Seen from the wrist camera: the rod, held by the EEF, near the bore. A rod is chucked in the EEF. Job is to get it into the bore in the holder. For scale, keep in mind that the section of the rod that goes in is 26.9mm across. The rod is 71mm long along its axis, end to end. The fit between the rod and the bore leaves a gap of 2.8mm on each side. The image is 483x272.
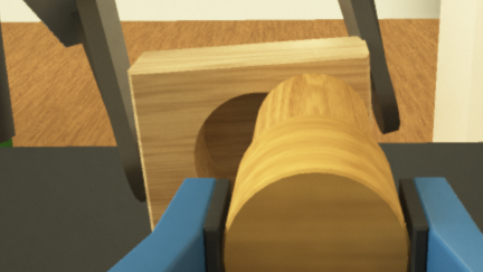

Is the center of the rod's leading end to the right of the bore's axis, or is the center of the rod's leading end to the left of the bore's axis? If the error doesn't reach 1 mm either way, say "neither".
right

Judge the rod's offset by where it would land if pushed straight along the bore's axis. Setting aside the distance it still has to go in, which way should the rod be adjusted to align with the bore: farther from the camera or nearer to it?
Farther

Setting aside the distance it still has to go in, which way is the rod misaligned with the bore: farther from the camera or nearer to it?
Nearer

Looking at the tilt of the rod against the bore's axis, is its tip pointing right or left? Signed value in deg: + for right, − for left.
0

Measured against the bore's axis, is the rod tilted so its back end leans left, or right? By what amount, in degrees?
0°
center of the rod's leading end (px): (313, 129)
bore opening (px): (262, 158)
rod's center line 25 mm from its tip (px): (313, 164)
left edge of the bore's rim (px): (194, 153)
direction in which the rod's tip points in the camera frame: [0.01, -0.37, 0.93]

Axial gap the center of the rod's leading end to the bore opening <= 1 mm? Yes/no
yes
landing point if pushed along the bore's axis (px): (313, 129)
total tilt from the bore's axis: 0°
